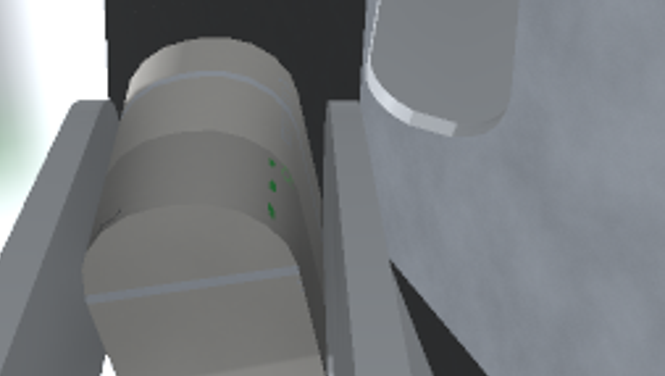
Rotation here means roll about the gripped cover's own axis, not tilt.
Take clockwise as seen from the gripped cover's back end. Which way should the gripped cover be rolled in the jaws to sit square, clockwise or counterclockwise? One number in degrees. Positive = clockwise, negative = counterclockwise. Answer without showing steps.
+11
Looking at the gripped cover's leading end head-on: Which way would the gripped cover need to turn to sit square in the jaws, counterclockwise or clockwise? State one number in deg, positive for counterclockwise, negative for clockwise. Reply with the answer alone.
+11
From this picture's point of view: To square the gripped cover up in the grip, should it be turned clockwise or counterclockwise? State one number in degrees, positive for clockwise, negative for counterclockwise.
+11
